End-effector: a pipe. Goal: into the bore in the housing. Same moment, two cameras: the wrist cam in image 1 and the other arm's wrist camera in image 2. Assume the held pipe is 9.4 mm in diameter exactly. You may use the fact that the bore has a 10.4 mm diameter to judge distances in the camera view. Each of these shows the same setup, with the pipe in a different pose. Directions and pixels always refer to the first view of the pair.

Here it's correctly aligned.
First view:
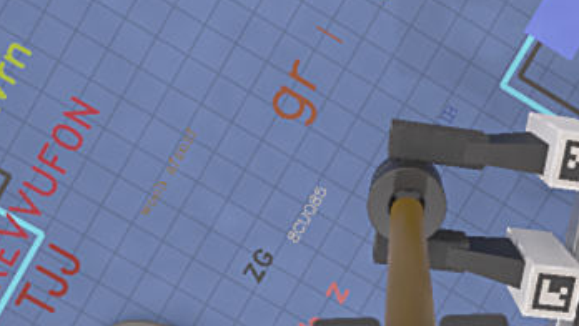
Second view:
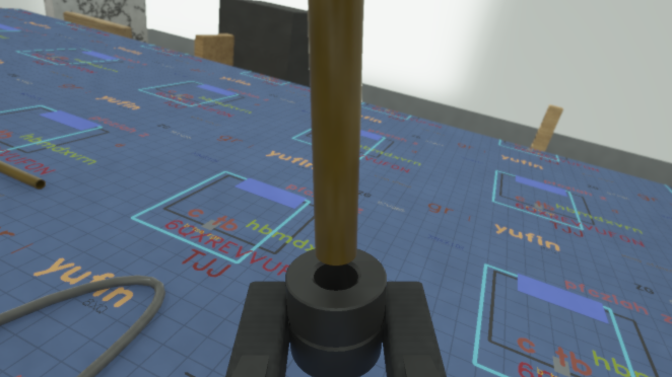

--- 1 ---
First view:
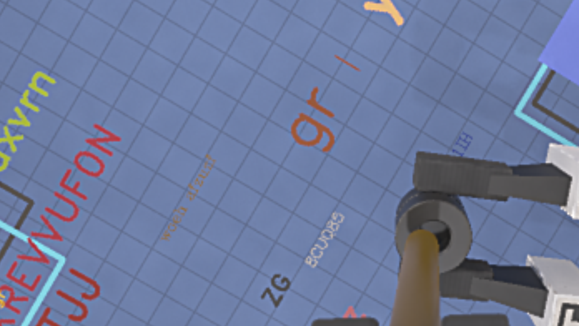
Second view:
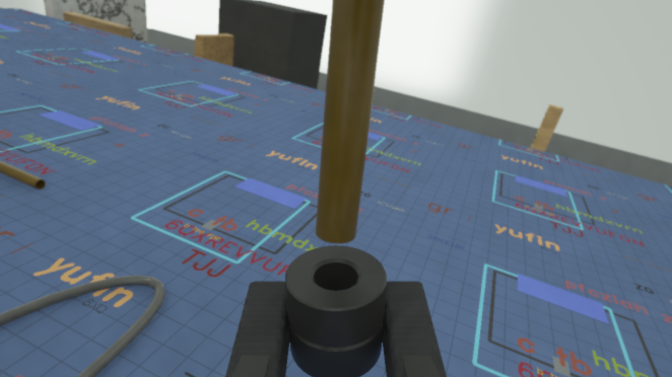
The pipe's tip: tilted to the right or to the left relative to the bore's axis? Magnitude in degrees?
2.0 degrees right

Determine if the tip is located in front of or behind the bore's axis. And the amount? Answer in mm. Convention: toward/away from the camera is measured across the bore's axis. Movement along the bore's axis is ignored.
1 mm in front
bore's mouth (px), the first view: (433, 238)
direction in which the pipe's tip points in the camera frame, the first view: [0.02, -0.13, 0.99]

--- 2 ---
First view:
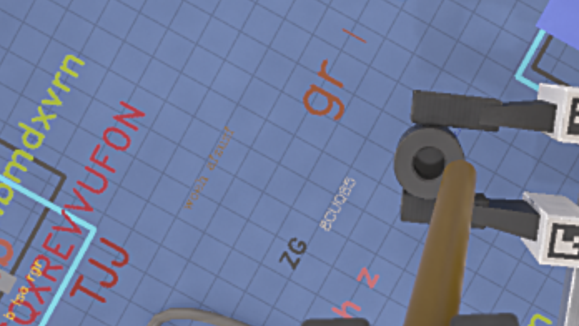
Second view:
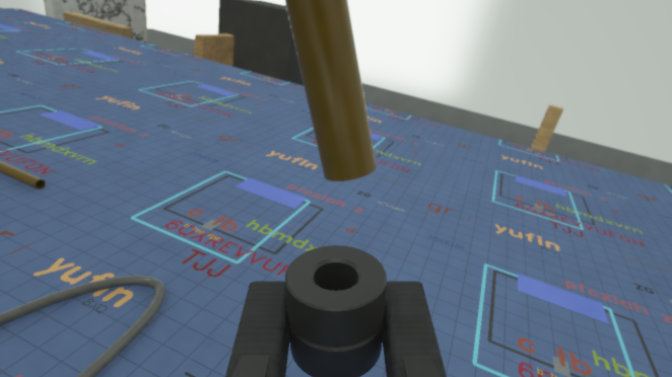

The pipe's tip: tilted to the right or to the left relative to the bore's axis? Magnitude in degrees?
7.0 degrees right

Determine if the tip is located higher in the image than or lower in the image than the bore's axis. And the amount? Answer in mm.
2 mm higher
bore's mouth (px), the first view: (429, 164)
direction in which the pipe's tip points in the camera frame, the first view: [0.13, -0.37, 0.92]

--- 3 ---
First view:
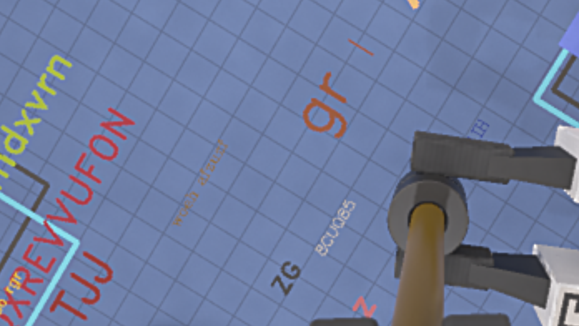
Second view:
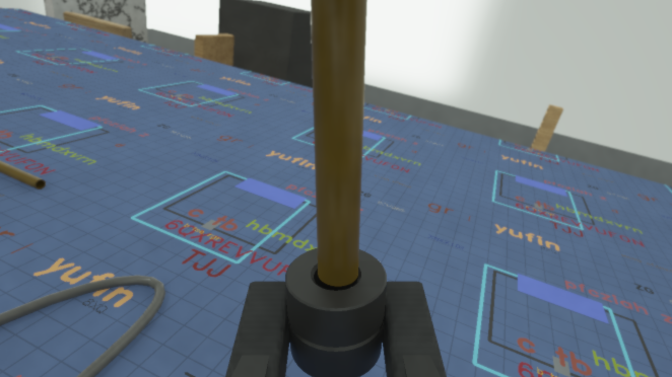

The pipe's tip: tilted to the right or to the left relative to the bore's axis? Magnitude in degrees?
0.0 degrees

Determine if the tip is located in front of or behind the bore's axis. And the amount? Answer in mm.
0 mm
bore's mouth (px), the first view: (427, 220)
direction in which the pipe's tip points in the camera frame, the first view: [0.04, -0.22, 0.97]

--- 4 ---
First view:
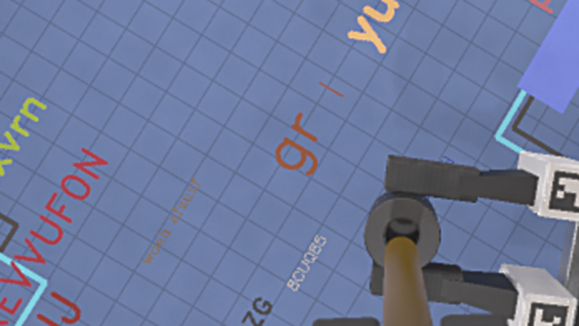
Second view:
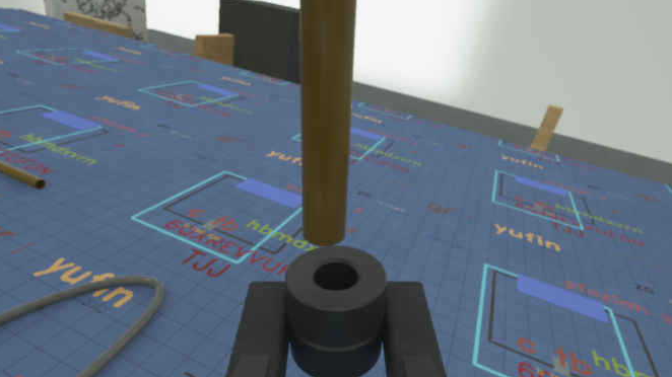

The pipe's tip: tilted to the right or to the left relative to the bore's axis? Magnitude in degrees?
1.3 degrees left

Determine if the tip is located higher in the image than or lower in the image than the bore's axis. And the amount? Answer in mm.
3 mm lower
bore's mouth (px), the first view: (402, 236)
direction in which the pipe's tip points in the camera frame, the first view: [-0.05, -0.11, 0.99]

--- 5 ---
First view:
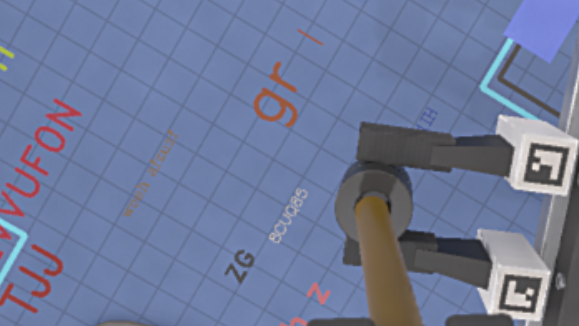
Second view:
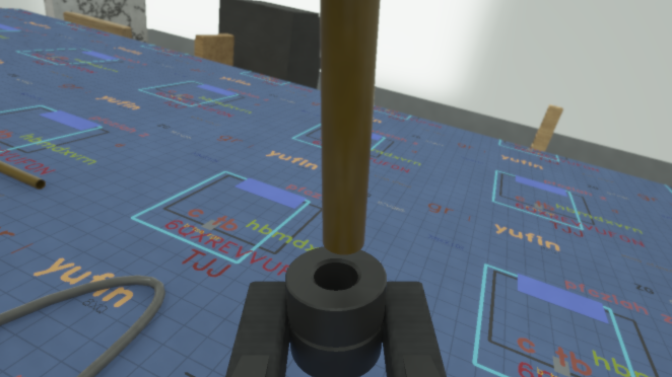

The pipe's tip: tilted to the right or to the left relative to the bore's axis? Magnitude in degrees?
6.1 degrees left

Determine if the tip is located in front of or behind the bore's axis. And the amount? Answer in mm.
2 mm in front
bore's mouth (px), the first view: (373, 208)
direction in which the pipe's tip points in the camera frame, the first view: [-0.13, -0.25, 0.96]
